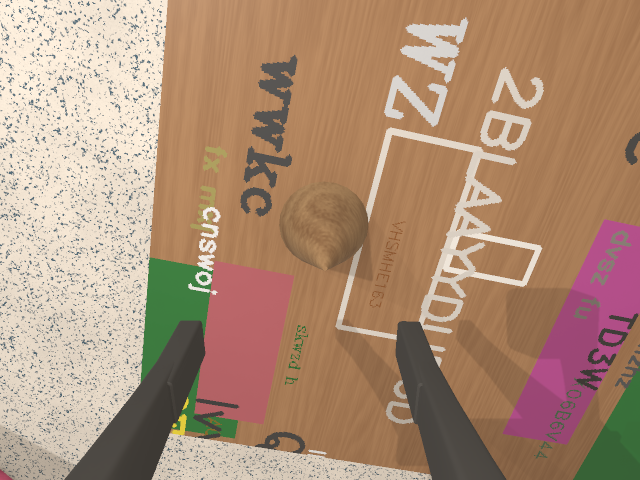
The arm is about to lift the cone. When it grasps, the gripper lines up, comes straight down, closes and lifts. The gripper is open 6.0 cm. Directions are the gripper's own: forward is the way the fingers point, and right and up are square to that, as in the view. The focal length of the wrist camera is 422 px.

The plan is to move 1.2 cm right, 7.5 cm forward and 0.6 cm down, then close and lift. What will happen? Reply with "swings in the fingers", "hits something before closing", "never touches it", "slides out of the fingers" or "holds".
holds

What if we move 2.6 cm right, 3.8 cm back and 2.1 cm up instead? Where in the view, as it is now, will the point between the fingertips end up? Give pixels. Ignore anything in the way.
[414, 358]

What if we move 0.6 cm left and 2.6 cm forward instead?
[287, 297]

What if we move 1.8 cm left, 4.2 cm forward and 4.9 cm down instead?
[266, 375]

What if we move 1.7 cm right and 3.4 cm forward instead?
[348, 287]
